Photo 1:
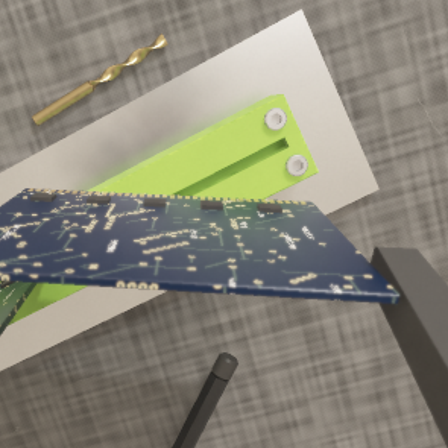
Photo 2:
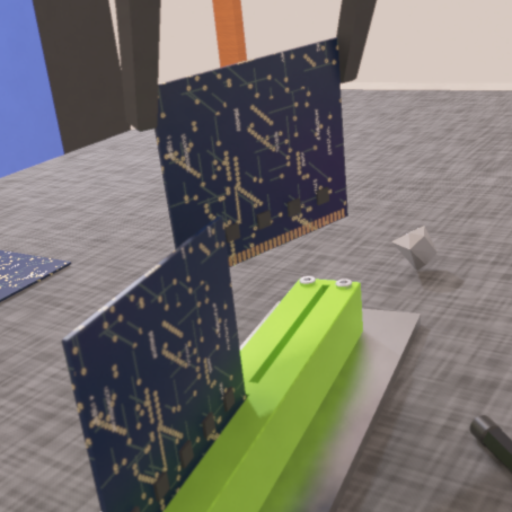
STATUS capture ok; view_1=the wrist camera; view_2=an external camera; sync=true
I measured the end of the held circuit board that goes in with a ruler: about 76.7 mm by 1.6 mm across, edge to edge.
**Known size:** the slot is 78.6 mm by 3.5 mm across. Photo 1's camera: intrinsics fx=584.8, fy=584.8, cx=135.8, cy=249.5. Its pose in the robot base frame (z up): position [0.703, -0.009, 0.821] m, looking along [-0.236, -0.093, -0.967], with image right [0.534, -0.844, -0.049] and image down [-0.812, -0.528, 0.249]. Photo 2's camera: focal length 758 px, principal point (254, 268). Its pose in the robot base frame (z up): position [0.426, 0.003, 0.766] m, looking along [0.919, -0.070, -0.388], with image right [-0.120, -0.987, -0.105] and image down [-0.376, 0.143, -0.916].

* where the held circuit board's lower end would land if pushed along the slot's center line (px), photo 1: (166, 181)
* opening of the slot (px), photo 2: (294, 328)
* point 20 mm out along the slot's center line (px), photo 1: (175, 210)
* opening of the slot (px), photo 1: (174, 199)
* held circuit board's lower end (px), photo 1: (166, 197)
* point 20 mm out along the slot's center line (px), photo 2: (289, 279)
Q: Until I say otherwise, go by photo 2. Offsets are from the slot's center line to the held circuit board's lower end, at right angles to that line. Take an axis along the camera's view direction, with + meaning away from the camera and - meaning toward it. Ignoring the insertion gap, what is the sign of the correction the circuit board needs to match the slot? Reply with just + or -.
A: -
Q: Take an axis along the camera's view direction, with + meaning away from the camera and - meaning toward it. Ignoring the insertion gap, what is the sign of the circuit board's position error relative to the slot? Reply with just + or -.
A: +
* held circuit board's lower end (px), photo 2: (270, 249)
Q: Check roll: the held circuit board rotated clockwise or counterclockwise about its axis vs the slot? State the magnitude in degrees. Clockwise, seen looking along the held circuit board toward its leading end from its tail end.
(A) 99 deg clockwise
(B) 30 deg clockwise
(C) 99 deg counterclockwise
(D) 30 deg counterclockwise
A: B
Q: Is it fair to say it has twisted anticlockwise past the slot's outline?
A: No
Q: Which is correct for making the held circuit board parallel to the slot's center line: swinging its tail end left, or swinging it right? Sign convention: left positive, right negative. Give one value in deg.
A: 0
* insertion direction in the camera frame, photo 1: [0.05, -0.25, 0.97]
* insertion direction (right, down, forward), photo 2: [0.11, 0.92, 0.39]
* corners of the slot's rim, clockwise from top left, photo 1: (66, 247), (284, 137), (289, 147), (71, 256)
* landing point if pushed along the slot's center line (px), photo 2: (278, 326)
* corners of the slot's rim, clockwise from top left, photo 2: (322, 284), (330, 285), (258, 383), (248, 382)
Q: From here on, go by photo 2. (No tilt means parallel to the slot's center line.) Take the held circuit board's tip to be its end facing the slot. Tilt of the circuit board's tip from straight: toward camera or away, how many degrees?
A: Away, 3°
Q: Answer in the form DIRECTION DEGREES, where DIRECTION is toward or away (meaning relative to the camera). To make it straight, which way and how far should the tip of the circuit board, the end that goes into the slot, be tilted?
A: toward 3
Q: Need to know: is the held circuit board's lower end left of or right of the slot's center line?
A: left
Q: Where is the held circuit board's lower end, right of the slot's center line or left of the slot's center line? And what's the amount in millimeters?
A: left, 5.7 mm
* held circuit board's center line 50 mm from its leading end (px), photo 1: (155, 252)
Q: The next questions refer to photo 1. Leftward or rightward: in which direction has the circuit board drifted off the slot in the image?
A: Leftward
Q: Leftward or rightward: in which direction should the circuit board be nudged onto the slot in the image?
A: Rightward
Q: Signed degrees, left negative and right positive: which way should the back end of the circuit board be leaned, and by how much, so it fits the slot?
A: +2°
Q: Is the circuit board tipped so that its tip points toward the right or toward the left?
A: Its tip points toward the right.
